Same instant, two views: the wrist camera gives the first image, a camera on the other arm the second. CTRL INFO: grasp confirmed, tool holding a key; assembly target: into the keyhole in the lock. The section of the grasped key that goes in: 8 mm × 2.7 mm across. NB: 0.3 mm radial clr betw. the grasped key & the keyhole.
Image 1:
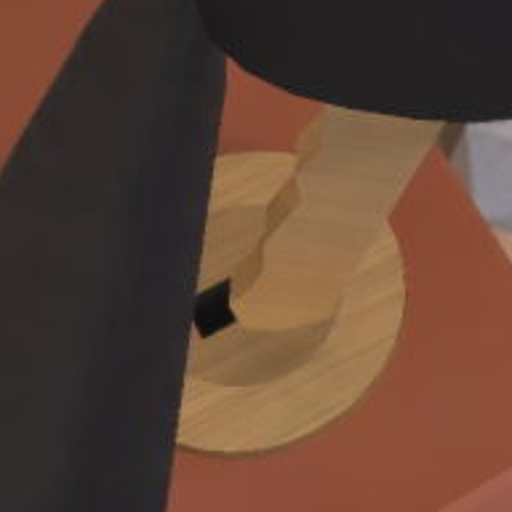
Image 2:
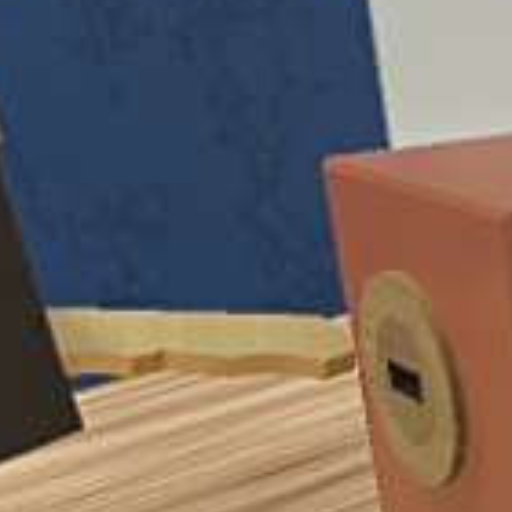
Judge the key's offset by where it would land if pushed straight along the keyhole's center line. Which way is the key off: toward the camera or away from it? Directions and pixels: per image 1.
Toward the camera, 4.1 mm.
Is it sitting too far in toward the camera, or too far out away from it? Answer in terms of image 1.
Too far in toward the camera
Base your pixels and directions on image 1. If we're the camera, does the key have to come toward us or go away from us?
away from us
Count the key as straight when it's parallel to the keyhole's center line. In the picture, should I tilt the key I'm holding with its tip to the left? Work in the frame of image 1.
No
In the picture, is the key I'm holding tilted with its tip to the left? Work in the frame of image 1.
Yes
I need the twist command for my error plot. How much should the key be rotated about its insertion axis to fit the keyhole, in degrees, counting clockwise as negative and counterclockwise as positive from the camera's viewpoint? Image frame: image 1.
29°
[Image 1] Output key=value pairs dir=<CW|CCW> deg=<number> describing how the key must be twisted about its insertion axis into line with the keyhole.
dir=CCW deg=29
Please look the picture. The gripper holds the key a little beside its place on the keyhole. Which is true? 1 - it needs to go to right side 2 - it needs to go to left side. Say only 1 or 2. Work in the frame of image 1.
2
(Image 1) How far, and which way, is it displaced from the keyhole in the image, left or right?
0.6 mm right
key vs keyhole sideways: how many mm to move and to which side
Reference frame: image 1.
0.6 mm, left
